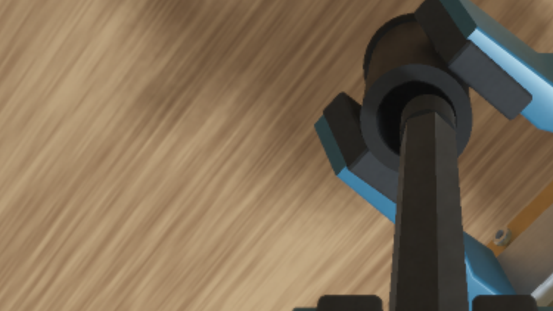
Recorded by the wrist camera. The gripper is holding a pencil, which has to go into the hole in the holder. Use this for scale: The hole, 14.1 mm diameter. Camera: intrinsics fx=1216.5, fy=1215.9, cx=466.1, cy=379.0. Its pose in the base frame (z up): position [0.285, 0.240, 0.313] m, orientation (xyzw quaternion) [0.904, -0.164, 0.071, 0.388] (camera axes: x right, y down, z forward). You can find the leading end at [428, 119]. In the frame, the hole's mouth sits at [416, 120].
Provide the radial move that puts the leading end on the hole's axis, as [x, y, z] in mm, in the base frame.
[-2.1, 0.3, -0.4]
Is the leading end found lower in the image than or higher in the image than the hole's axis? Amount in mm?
0.3 mm higher
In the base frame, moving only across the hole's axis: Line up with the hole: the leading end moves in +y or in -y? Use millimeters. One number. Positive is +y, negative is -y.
0.3
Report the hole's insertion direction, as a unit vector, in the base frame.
[0.13, -0.36, -0.92]
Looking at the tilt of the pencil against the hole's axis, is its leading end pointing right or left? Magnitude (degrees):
0°
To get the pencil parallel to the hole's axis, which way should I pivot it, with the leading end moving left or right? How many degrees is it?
0°
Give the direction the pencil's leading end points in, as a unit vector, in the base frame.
[0.13, -0.36, -0.92]
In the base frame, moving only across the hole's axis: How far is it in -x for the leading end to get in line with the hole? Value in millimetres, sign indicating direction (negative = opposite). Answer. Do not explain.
2.1
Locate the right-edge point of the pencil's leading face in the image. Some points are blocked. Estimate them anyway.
[449, 119]
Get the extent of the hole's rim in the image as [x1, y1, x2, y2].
[378, 82, 454, 158]
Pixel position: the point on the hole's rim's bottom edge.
[417, 158]
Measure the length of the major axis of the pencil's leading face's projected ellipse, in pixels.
43
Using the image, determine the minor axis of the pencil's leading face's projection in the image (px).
42
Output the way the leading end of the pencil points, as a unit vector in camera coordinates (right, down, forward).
[-0.03, -0.44, 0.90]
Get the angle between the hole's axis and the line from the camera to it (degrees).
14
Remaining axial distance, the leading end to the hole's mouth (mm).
Hard to tell when looking along the axis: probably 0 to 5 mm. A side view would help.
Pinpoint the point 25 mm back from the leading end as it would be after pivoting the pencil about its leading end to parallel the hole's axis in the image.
[428, 157]
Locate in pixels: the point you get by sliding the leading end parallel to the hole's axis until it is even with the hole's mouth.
[428, 119]
